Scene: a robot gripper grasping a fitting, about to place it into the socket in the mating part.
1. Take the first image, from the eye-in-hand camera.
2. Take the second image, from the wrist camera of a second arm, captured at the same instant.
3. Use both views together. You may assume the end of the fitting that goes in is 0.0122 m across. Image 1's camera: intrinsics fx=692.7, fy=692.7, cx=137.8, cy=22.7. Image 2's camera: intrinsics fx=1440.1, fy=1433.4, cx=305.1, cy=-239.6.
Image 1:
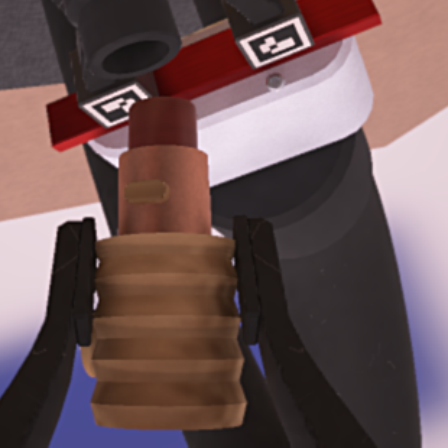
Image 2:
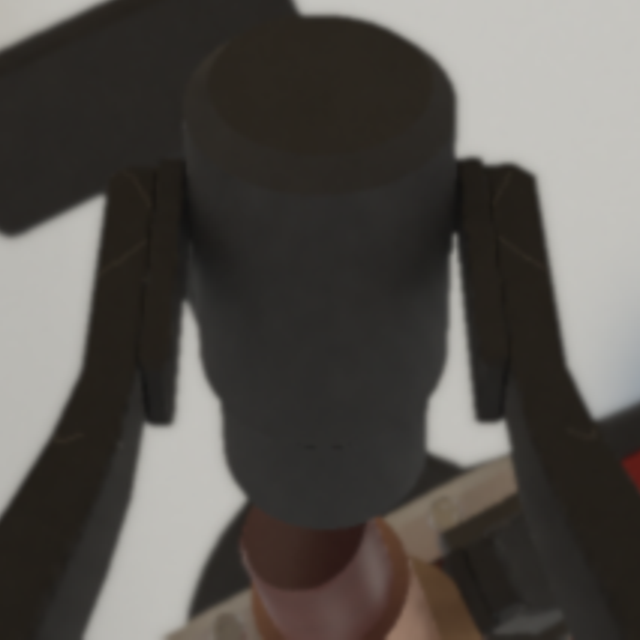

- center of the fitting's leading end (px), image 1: [162, 107]
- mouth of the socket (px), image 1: [135, 57]
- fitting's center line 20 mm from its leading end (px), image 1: [164, 222]
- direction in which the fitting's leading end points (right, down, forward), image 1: [0.00, -0.90, 0.44]
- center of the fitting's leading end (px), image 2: [304, 527]
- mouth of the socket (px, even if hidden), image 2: [324, 438]
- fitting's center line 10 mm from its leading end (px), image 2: [332, 589]
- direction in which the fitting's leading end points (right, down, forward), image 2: [-0.26, -0.84, -0.48]
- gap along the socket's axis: 11 mm
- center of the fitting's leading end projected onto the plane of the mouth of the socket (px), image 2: [302, 445]
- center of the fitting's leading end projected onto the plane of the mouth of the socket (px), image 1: [146, 54]
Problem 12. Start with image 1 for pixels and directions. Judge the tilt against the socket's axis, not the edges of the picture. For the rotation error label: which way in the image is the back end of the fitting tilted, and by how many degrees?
Left, 15°
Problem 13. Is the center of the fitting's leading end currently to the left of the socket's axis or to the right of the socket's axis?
right
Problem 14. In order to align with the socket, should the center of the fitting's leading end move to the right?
no
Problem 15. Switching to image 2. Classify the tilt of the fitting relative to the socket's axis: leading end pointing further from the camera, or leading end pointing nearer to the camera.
nearer
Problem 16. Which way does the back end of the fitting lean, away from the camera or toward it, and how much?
Away from the camera, 4 degrees.
